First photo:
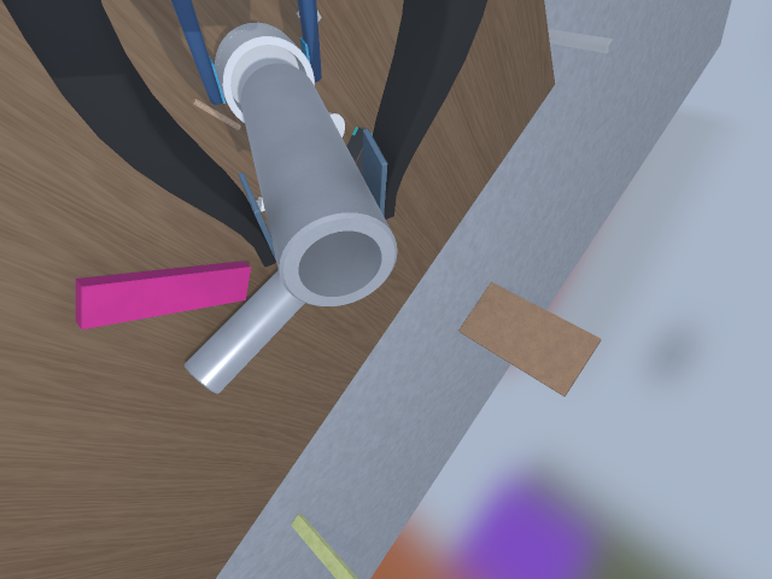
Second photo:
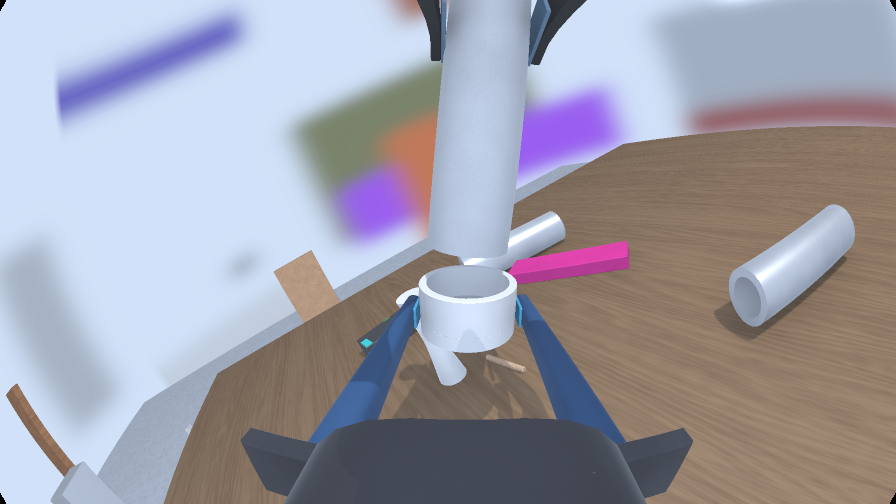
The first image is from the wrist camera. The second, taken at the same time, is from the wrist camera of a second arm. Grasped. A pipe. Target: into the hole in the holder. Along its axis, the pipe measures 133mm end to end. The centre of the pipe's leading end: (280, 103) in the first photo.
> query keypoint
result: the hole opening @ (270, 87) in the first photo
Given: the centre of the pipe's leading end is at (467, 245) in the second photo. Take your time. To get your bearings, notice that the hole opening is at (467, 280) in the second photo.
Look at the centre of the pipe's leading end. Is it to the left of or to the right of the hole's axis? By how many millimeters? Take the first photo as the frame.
0.4 mm right
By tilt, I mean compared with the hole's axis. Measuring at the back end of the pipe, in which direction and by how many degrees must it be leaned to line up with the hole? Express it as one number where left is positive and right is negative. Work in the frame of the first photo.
-6.0°
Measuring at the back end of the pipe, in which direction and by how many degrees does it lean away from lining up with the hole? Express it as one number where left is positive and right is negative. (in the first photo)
+6.0°
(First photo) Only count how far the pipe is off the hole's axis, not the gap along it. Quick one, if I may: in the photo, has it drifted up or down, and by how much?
Down, 2.3 mm
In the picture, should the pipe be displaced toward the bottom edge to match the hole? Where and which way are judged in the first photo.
No
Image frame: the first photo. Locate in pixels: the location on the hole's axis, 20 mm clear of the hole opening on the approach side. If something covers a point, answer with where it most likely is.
(280, 100)
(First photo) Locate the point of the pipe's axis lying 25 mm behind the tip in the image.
(288, 124)
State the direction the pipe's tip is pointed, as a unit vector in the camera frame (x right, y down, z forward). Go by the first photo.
[-0.30, -0.67, 0.67]
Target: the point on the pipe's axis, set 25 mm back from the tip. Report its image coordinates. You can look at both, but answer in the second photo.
(472, 195)
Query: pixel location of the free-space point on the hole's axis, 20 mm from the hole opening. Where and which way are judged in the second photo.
(468, 242)
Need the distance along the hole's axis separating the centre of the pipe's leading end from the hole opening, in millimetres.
18.1
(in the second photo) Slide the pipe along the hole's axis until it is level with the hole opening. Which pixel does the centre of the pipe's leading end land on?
(467, 279)
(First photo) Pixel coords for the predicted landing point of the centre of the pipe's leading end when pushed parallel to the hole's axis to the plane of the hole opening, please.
(272, 91)
